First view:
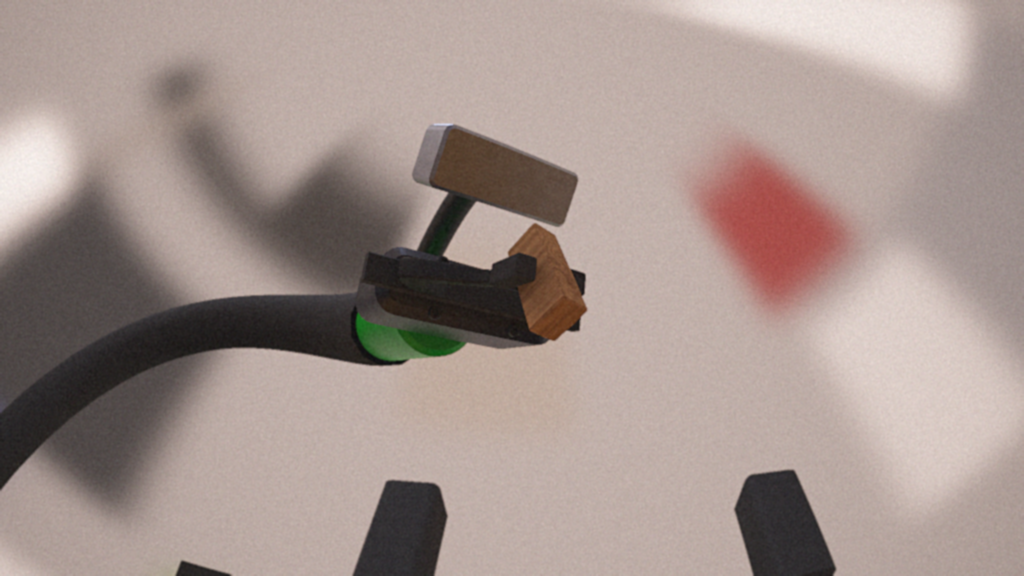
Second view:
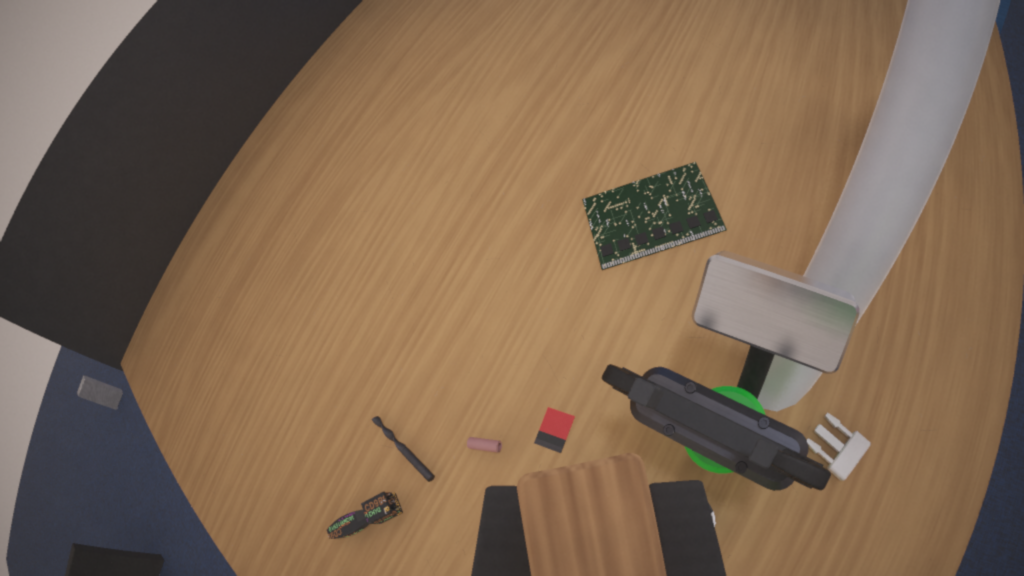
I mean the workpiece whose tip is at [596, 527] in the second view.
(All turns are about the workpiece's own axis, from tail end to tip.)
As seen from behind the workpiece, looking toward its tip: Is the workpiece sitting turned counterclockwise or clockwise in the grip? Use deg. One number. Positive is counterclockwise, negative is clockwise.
10.3
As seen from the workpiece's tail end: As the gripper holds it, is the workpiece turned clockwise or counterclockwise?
counterclockwise
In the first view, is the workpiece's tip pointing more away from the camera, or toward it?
toward
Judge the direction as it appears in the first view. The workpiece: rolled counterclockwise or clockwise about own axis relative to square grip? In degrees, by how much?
10.3° clockwise
